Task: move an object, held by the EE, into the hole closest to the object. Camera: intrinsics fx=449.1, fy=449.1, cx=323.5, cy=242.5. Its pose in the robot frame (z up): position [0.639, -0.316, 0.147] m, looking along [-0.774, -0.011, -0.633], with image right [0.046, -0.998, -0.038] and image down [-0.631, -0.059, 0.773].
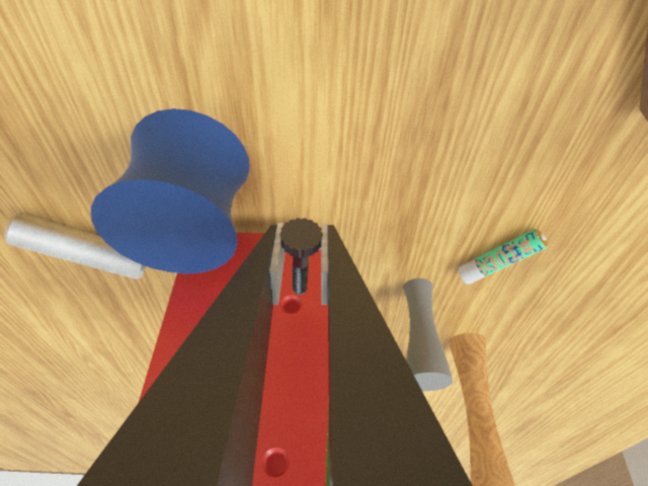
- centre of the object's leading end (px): [299, 288]
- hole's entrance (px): [291, 304]
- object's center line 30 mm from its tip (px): [301, 239]
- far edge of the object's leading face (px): [299, 282]
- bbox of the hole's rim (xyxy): [282, 297, 299, 311]
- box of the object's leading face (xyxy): [292, 282, 307, 294]
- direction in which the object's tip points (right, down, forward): [-0.06, 0.63, 0.77]
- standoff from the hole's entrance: 11 mm
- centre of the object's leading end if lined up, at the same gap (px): [289, 288]
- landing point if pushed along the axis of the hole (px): [300, 304]
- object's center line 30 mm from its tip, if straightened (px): [296, 239]
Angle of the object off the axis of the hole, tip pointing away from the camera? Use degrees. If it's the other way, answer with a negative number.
0
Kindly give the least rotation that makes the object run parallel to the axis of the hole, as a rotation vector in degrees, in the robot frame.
[0, 0, 3]
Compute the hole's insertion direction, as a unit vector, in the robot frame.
[-1.00, -0.04, 0.00]
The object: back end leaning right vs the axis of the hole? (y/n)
yes
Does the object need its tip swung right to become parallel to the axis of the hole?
yes
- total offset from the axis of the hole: 4 mm
